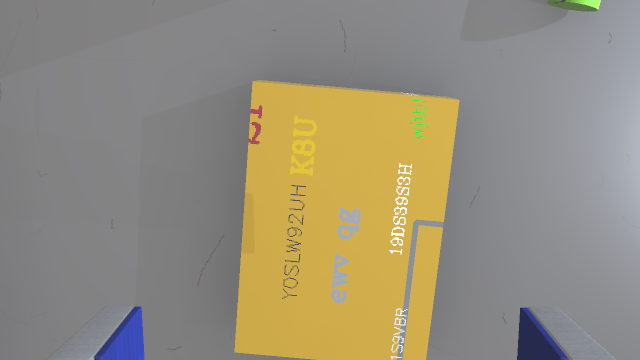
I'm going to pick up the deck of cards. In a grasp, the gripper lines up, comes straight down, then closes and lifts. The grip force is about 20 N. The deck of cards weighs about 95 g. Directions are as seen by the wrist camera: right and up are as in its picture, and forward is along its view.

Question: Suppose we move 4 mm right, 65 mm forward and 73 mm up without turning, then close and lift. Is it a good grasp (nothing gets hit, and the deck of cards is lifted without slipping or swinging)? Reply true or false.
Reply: true
